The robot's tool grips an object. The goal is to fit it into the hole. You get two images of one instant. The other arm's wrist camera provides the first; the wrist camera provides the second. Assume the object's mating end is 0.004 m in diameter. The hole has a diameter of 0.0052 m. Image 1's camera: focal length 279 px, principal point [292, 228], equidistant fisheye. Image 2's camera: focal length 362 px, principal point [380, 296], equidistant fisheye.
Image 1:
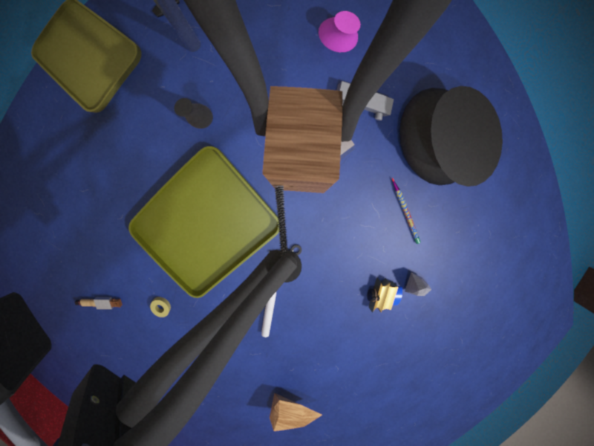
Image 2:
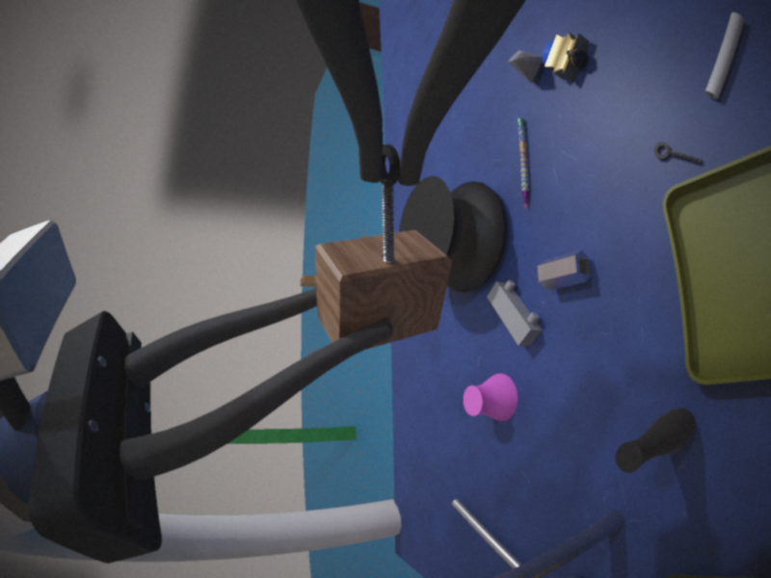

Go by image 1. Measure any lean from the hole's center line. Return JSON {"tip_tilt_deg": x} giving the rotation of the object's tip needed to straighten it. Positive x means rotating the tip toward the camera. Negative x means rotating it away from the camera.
{"tip_tilt_deg": 2}

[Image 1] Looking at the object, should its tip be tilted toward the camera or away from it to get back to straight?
toward

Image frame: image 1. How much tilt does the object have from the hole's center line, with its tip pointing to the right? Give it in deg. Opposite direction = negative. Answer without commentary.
-9

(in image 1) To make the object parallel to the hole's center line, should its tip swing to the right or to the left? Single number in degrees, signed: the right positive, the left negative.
9

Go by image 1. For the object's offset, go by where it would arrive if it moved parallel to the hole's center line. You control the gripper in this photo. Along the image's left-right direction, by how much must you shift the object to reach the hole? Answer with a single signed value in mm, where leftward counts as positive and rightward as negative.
-3.6 mm

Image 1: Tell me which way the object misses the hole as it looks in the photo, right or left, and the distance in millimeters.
Left, 3.6 millimeters

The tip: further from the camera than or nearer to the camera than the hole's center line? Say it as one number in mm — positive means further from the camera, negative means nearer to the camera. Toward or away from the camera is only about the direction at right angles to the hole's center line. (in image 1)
-1.6

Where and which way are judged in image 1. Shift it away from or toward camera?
Away

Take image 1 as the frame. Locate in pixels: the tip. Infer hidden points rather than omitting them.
[278, 186]

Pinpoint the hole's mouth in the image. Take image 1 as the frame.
[287, 186]

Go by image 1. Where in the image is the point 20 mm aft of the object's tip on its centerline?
[282, 234]

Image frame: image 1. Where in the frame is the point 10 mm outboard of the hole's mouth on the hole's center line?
[285, 210]

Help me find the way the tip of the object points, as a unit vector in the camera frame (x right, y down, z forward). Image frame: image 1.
[-0.08, -1.00, -0.01]

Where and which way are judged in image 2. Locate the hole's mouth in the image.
[389, 256]

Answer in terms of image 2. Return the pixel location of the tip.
[389, 260]

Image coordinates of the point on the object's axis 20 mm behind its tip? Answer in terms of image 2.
[388, 204]

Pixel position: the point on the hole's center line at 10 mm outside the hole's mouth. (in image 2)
[391, 230]

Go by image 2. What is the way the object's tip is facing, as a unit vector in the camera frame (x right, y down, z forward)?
[0.02, 0.88, 0.47]

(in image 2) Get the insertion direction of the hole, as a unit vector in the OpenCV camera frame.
[-0.07, 0.82, 0.57]

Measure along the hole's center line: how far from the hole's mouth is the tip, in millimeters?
0.4 mm

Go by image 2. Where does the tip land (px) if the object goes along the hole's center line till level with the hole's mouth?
[388, 261]

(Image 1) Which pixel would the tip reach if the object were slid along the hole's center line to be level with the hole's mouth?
[279, 185]
